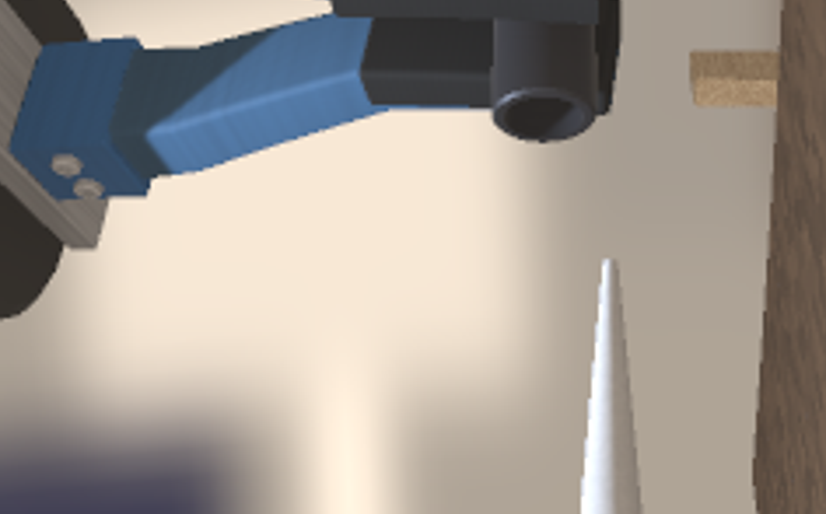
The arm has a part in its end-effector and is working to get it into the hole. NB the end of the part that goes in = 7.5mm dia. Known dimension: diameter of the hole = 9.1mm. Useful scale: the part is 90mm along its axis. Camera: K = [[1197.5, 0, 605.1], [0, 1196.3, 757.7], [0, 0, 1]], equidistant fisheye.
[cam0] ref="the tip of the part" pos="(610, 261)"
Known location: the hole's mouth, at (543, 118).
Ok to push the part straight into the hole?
Not yet. Swing the part's tail end 3° to the near side, pivoting on its tip. Move the part 7.1 mm left and 4.8 mm to the far side. Then push it straight in.

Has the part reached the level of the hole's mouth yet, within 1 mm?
no
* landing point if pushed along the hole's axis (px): (607, 95)
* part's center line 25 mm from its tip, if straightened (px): (614, 492)
